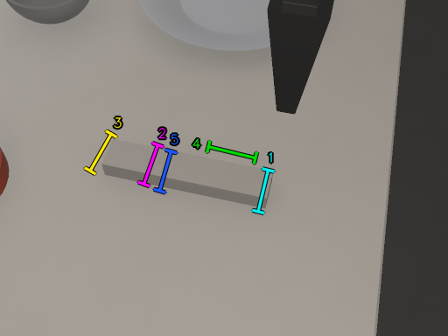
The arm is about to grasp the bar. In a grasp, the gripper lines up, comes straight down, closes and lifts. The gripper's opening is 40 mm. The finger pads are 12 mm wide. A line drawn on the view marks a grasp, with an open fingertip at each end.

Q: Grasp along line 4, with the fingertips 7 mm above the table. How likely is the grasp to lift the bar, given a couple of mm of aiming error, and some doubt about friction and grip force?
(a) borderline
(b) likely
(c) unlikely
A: c
